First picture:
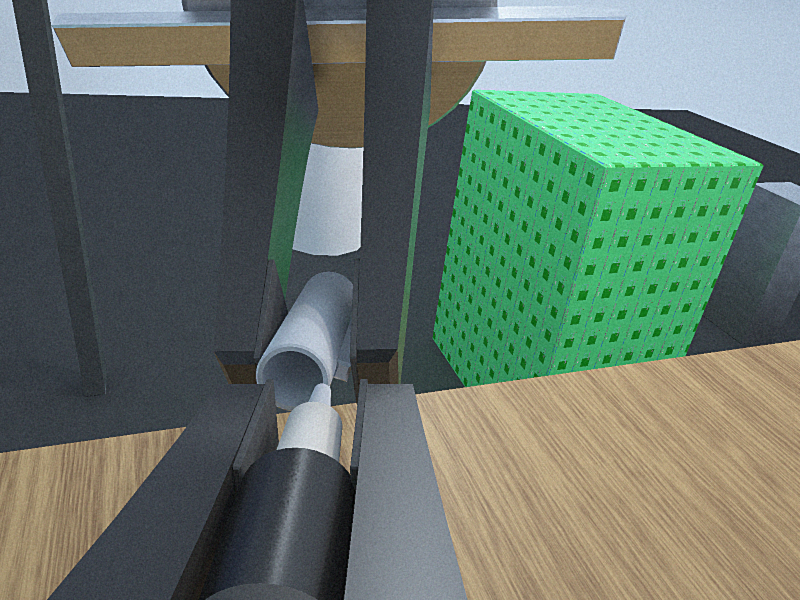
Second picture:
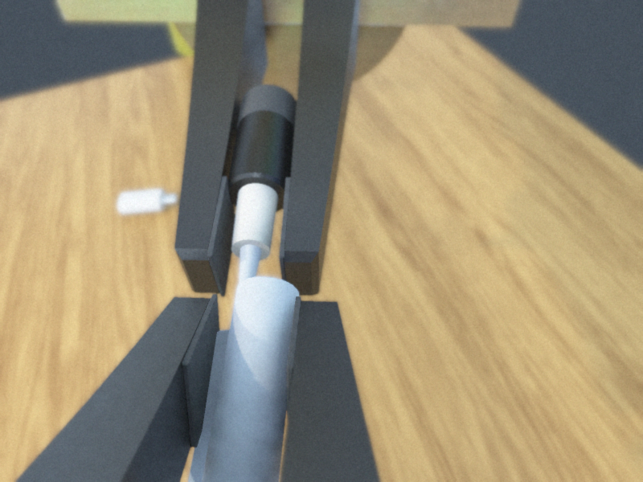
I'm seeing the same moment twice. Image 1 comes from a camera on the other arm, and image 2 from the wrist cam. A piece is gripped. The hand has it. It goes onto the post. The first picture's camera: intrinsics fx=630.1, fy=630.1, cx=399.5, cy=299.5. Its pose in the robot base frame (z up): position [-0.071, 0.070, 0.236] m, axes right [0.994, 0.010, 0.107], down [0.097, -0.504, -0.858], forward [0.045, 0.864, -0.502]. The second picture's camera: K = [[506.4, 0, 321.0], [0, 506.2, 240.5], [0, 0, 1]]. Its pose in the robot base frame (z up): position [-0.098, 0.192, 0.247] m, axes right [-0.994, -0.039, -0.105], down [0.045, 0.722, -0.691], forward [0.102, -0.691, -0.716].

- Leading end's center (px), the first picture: [292, 379]
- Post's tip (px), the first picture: [322, 390]
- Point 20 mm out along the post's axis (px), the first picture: [335, 330]
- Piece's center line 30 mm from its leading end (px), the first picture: [326, 306]
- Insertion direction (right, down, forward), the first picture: [0.00, 0.38, -0.93]
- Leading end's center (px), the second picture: [268, 290]
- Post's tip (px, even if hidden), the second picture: [245, 292]
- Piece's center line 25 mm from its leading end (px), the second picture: [245, 448]
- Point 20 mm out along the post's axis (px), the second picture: [229, 409]
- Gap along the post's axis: 0.05 cm
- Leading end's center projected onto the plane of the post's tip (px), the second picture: [268, 287]
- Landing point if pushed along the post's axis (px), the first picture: [292, 380]
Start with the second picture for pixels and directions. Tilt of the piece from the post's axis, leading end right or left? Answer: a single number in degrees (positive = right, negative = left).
2
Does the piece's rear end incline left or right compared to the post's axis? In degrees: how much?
Left, 2°
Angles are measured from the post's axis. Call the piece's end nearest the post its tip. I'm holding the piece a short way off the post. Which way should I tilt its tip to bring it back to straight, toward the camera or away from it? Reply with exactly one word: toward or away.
away
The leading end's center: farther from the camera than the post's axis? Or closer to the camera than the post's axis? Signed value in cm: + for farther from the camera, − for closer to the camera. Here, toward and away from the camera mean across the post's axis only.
-0.22
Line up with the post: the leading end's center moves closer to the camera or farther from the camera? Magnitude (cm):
Farther, 0.22 cm
